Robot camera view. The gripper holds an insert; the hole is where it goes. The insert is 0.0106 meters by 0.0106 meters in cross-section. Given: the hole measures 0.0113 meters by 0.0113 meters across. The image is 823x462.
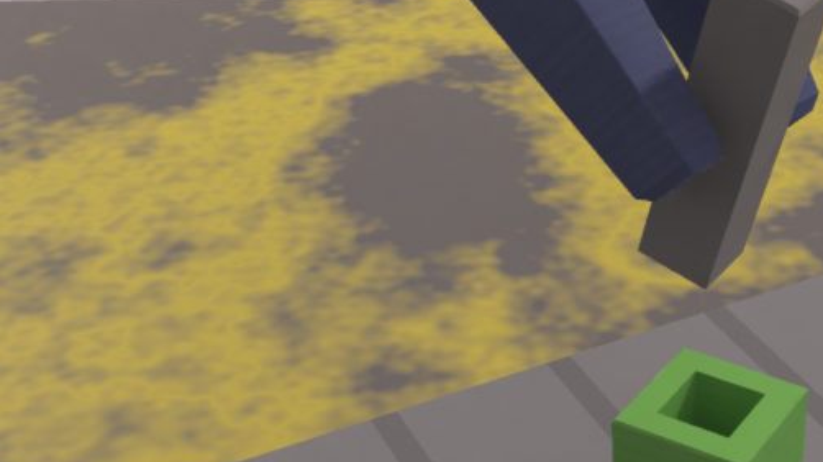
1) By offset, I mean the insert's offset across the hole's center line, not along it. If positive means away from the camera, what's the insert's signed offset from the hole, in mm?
+4.2 mm
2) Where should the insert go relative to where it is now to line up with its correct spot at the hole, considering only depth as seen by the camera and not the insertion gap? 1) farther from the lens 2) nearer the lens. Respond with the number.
2
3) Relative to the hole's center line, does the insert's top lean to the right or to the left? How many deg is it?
13° right
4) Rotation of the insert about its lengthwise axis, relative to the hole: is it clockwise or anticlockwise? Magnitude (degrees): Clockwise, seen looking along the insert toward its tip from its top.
0°
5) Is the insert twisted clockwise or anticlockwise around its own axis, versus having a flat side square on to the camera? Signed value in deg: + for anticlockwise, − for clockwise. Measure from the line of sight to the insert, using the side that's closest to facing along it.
-18
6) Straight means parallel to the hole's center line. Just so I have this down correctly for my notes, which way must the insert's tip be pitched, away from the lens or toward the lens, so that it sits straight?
Toward
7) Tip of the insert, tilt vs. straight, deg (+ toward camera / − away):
-8°
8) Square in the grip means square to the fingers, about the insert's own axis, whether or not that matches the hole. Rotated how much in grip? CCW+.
+13°
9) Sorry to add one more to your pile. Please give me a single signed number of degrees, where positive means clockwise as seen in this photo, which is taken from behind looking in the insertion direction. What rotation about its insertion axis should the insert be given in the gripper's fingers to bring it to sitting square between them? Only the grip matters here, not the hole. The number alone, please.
13
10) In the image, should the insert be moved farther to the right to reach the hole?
Yes
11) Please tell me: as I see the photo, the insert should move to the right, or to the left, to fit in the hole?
To the right
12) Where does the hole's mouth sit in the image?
(711, 403)
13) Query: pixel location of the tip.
(690, 254)
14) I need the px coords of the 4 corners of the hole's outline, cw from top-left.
(695, 370), (765, 394), (728, 438), (656, 412)
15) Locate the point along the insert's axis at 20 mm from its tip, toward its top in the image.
(729, 134)
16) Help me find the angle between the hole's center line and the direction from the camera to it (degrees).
52
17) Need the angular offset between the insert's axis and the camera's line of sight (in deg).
51
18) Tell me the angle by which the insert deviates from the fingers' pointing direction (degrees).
60
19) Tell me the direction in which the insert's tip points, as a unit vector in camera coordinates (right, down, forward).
[-0.26, 0.68, 0.69]
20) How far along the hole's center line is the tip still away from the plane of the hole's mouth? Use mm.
22.0 mm
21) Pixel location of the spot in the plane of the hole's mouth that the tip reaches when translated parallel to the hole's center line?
(688, 385)
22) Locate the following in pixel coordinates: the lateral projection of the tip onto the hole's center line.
(715, 271)
